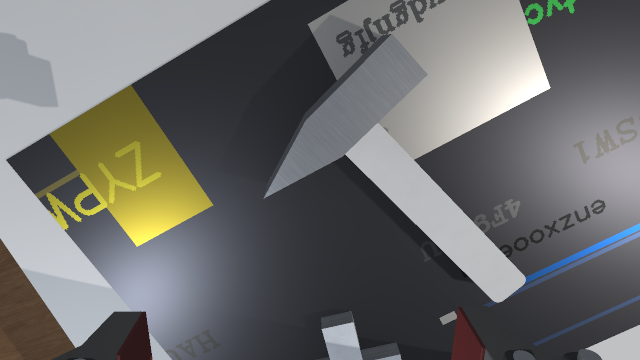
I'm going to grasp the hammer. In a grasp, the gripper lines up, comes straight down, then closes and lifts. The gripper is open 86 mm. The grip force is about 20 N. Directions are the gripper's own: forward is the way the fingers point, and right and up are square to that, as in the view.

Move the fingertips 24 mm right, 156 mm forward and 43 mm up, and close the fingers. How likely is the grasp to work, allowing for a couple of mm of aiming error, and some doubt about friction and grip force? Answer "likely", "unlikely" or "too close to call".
too close to call
